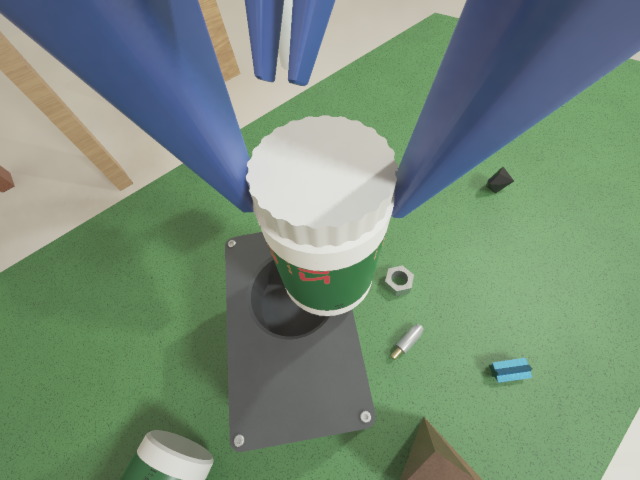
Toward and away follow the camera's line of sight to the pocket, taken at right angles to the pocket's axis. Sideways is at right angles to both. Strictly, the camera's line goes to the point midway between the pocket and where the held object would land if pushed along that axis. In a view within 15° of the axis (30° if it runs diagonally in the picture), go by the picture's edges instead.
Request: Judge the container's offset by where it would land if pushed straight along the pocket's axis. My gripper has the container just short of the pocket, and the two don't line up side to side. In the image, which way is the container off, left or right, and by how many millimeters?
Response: Right, 25.6 mm
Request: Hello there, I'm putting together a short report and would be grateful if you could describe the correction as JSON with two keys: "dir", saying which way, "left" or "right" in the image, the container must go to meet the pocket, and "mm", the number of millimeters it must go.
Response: {"dir": "left", "mm": 25.6}
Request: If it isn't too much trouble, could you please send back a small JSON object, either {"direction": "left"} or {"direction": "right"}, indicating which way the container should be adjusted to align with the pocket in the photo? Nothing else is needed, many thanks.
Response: {"direction": "left"}
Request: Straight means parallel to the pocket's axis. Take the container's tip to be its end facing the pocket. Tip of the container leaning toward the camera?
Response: Yes
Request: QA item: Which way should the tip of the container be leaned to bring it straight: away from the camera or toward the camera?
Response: The tip should be leaned 2.5° away from the camera.
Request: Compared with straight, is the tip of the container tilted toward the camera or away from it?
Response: The tip is tilted 2.5° toward the camera.
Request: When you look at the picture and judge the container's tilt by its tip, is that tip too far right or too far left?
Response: The tip is too far left.
